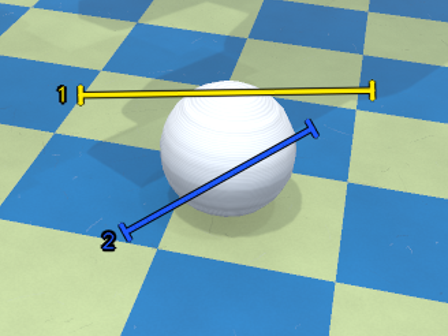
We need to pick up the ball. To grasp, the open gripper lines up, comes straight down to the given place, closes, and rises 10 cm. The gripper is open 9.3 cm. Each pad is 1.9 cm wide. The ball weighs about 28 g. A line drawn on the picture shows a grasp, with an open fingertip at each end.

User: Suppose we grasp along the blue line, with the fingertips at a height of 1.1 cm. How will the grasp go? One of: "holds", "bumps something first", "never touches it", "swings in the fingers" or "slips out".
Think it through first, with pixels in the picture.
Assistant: Open fingertips: (125, 232) and (312, 128)
Way in: clear.
The fingers overlap it by 3.3 cm from their tips.
Width at the pads: 4.3 cm
Once gripped, the pads press on it head-on.
Weight: about 28 g
Center of mass: (227, 148), 0.1 cm horizontally from the middle of where it's gripped
The pads can hold that.
Answer: holds
